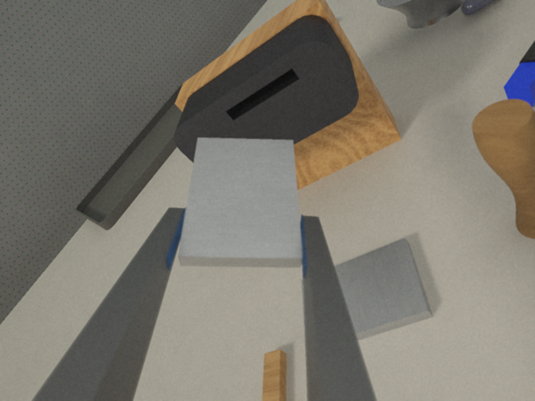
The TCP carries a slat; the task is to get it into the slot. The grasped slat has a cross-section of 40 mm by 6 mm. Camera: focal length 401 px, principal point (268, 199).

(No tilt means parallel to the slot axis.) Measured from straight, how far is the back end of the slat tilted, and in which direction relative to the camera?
4°, away from the camera
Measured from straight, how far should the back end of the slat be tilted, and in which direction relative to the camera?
4°, toward the camera
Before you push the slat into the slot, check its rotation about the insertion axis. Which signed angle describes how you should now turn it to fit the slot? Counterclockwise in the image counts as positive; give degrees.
+39°
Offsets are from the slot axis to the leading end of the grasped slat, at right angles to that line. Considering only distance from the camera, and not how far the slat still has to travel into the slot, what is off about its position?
It is too far from the camera
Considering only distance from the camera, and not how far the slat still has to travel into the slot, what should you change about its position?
Move it closer to the camera
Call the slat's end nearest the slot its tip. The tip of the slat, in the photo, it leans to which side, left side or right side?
left
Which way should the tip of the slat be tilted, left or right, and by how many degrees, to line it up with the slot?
Right, 4 degrees
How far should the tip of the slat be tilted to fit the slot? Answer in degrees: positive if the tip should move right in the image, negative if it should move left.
+4°
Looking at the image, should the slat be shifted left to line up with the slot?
No
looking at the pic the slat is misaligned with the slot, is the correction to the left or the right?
to the right
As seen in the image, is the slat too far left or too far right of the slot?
Too far left
